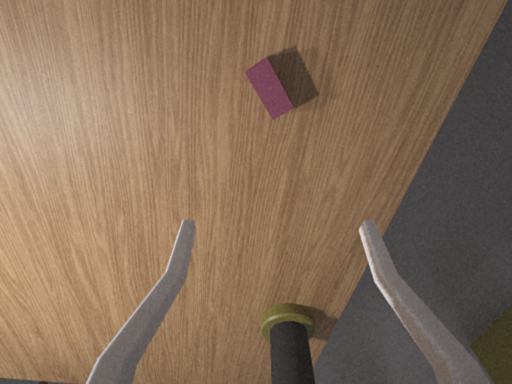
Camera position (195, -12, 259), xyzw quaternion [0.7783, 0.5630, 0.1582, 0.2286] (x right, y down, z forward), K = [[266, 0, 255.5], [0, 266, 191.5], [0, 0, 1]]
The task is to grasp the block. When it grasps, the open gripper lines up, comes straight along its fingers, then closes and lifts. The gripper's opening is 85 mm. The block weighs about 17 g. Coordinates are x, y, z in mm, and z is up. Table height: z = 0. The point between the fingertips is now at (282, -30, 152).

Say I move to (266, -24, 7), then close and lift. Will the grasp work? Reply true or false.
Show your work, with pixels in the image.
Open fingertips: (224, 112) and (315, 112)
Their height above the table: 7 mm
Way in: clear.
The fingers overlap it by 13 mm from their tips.
They meet a corner or a slope.
That's too steep for friction to hold.
Answer: false

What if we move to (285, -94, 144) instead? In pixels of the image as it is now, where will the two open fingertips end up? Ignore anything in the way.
(101, 245) and (245, 246)

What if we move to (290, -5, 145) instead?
(247, 216) and (406, 217)

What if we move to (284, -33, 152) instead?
(192, 230) and (355, 231)

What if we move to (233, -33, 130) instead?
(156, 125) and (328, 126)

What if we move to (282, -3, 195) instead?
(239, 283) and (477, 286)

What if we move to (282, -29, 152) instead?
(197, 224) and (363, 225)

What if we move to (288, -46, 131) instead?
(182, 217) and (323, 218)

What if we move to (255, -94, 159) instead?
(48, 225) and (223, 227)
